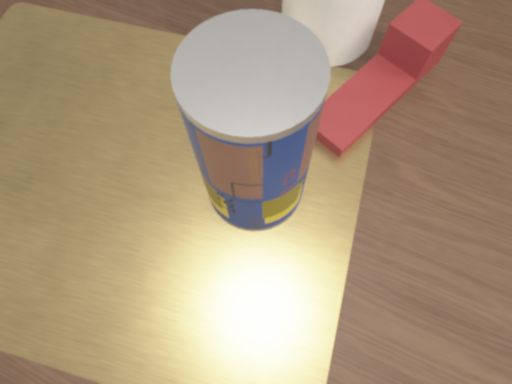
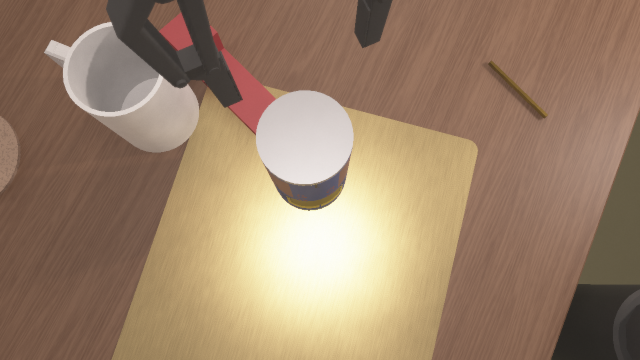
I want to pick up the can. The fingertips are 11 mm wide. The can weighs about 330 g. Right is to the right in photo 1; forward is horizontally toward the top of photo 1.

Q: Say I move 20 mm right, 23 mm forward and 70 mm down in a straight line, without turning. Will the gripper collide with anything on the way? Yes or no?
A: No
